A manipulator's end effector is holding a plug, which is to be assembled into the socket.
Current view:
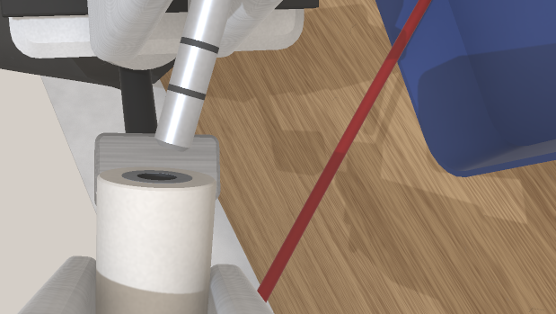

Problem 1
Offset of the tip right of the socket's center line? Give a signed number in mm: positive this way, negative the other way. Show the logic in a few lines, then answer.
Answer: Tip at (171, 147), socket at (157, 176)
Gap along the axis ≈ 4.8 mm
Pushed straight in, it lands at (169, 176)
Its miss has a component of 12.7 px right
Scale that way ≈ 5.87 px/mm
Offset = 12.7 / 5.87 = 2.2 mm
=> 2.2

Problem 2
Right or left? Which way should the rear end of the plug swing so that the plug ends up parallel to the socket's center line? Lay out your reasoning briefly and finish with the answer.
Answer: Tip at (171, 147)
20 mm back along its center line: (204, 26)
If it were straight, that would be at (176, 21)
The difference has a component of 28.3 px right
At about 6.25 px/mm, that's 28.3 / 6.25 = 4.5 mm
Its rear end leans asin(4.5 / 20) = 13° that way, so its tip points left
=> Left
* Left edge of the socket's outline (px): (136, 175)
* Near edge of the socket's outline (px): (156, 180)
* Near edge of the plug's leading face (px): (171, 149)
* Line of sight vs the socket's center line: 80 degrees
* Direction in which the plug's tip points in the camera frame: [-0.27, 0.93, 0.26]
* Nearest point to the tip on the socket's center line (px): (158, 148)
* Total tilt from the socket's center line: 13 degrees
